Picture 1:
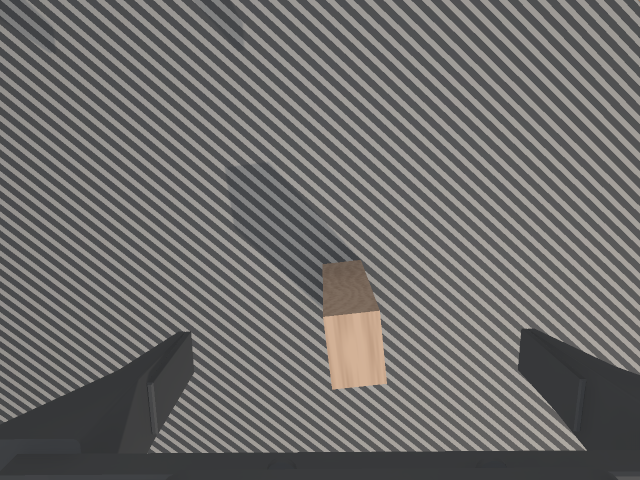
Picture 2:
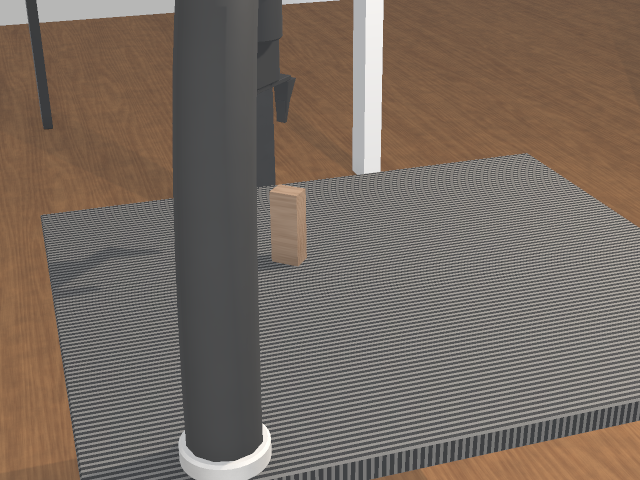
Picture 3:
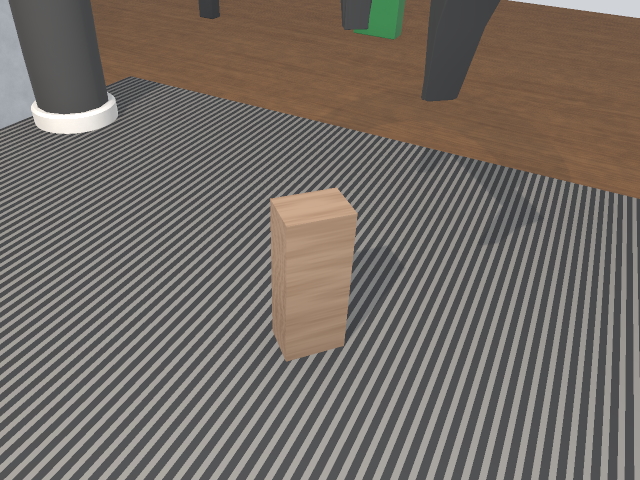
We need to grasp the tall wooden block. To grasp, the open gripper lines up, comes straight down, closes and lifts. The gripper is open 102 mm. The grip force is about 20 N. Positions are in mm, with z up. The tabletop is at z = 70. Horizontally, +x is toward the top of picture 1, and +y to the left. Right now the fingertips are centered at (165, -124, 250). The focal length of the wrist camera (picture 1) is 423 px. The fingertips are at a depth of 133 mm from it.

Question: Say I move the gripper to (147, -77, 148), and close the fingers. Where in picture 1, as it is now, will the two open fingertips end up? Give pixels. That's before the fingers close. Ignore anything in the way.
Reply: (165, 297) and (348, 296)

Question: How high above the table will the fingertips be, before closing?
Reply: 78 mm

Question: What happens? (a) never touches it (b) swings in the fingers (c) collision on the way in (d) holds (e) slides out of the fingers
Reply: c
